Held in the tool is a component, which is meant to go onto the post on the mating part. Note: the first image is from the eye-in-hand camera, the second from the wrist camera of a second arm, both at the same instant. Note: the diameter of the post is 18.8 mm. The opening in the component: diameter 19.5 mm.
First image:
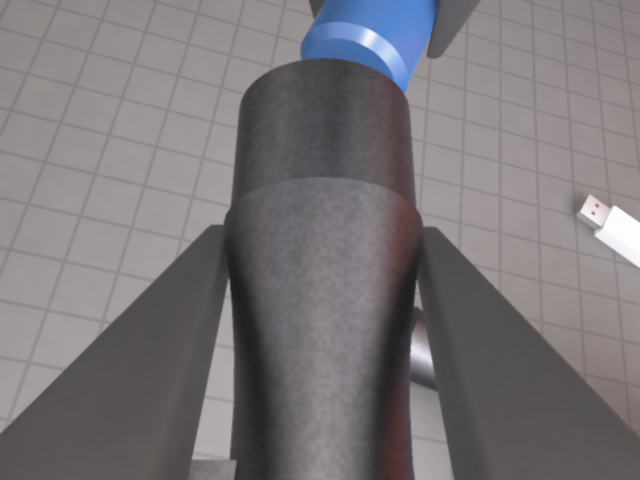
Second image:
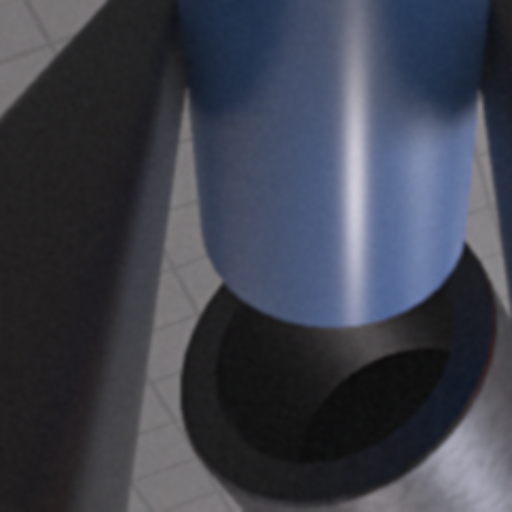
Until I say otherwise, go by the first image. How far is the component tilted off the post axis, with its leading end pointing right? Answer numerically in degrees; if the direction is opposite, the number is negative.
-20

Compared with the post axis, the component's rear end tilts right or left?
Right

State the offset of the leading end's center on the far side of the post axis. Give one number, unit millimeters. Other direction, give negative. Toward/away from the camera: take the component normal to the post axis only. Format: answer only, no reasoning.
-1.8

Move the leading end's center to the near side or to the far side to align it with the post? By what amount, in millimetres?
Far side, 1.8 mm
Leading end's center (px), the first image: [324, 117]
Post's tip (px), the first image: [349, 76]
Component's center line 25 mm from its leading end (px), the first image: [322, 265]
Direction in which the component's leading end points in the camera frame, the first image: [0.01, -0.88, 0.47]
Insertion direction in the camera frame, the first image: [0.37, -0.81, 0.46]
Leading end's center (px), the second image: [332, 343]
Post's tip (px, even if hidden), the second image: [333, 231]
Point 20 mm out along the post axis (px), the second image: [333, 388]
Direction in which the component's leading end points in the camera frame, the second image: [-0.35, -0.69, -0.64]
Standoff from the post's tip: 11.0 mm
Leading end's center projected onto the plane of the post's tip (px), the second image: [332, 252]
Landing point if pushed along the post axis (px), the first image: [349, 67]

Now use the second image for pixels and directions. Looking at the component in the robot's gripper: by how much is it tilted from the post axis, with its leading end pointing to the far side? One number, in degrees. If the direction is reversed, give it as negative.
-1
